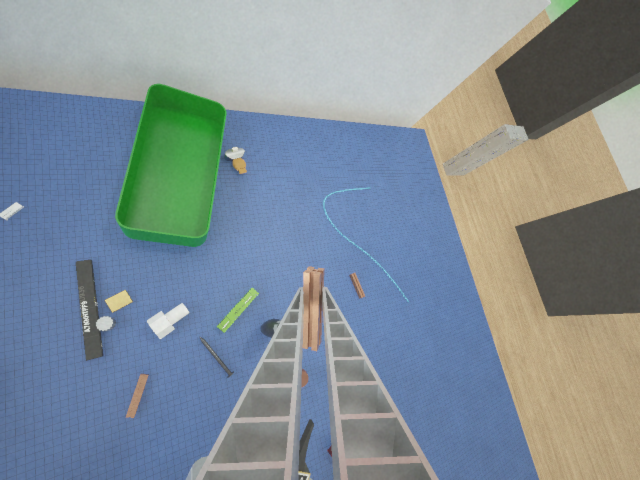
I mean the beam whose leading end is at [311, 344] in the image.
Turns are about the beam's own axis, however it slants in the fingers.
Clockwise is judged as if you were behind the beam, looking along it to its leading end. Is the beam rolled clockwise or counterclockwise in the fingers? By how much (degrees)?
clockwise, 18 degrees
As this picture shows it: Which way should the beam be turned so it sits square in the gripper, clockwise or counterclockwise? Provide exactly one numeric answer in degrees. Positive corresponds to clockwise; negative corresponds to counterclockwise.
-18
